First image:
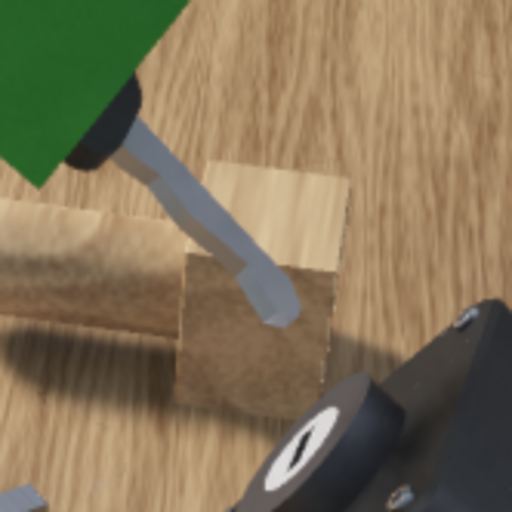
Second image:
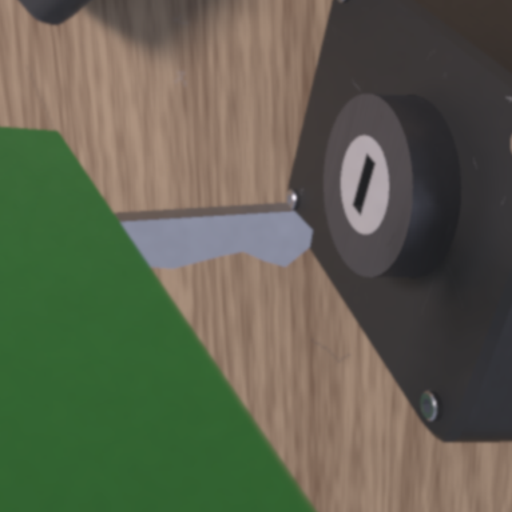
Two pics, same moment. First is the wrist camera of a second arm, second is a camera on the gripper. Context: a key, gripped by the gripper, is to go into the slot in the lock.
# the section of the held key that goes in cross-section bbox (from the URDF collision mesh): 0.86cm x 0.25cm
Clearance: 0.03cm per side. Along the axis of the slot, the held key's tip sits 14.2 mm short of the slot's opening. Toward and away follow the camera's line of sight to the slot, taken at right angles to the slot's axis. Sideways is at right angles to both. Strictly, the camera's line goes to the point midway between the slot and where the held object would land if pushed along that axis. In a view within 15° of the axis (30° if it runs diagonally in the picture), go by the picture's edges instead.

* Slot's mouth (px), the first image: (300, 449)
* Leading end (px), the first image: (292, 317)
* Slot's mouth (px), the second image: (364, 184)
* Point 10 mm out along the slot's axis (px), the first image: (248, 401)
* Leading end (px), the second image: (306, 233)
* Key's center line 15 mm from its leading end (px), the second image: (199, 240)
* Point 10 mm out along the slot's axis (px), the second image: (298, 183)
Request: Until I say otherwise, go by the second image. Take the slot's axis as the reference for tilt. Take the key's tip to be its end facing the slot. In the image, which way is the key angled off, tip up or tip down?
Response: Tip up
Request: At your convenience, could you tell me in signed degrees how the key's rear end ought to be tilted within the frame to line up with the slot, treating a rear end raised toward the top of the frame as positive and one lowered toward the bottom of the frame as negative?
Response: +4°
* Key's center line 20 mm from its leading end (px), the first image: (185, 204)
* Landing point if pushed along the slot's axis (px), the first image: (369, 390)
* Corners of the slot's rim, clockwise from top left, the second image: (367, 152), (375, 163), (361, 216), (352, 205)
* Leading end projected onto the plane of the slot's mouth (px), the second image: (408, 235)
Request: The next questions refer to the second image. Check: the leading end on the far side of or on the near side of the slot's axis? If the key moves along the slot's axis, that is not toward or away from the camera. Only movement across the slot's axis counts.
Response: Near side
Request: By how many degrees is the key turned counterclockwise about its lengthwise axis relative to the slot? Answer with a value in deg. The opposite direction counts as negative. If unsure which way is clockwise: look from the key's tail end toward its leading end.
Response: 4
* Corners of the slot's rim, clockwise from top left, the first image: (301, 436), (315, 424), (299, 462), (285, 474)
